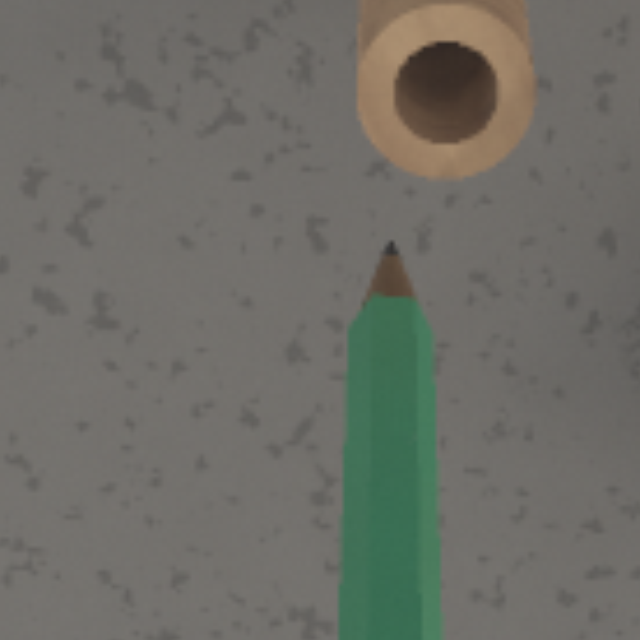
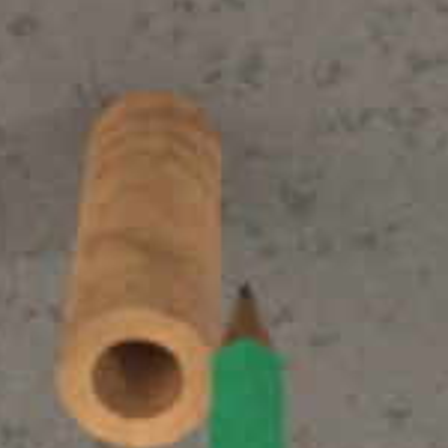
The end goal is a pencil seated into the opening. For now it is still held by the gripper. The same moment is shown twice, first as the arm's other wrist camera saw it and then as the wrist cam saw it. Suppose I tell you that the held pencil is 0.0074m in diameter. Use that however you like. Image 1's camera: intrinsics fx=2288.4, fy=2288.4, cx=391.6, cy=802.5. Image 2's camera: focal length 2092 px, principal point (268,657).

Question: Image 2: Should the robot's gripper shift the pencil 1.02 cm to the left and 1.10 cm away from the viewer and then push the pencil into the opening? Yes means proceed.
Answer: Yes. It's already straight, so go ahead.
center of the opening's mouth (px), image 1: (446,93)
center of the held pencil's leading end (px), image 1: (390,244)
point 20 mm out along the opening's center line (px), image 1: (450,187)
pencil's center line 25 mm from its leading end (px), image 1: (390,374)
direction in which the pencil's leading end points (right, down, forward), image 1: [0.00, -0.62, 0.78]
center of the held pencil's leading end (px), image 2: (245,285)
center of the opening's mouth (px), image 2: (137,379)
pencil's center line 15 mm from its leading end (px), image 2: (245,362)
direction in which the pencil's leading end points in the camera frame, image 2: [-0.01, -0.61, 0.80]
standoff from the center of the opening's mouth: 0.01 cm
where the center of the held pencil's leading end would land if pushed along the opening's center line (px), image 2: (245,285)
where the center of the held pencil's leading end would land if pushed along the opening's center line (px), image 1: (390,244)
